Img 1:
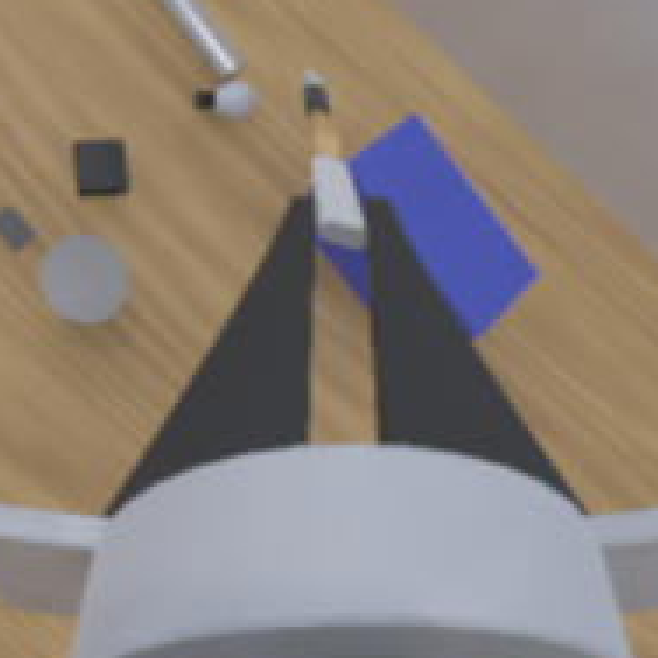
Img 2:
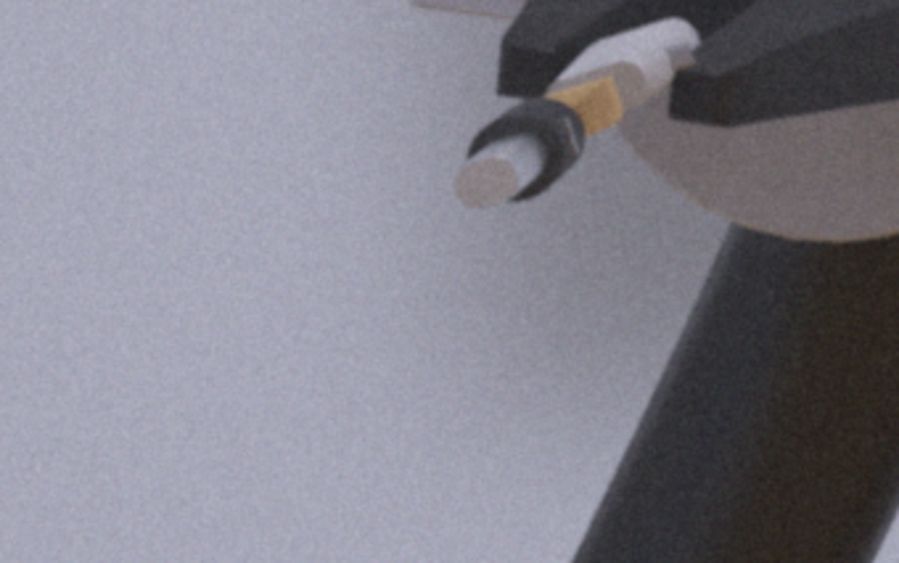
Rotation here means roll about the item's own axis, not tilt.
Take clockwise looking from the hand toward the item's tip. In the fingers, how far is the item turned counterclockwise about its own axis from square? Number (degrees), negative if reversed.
-24.3

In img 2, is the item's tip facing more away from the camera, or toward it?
Toward
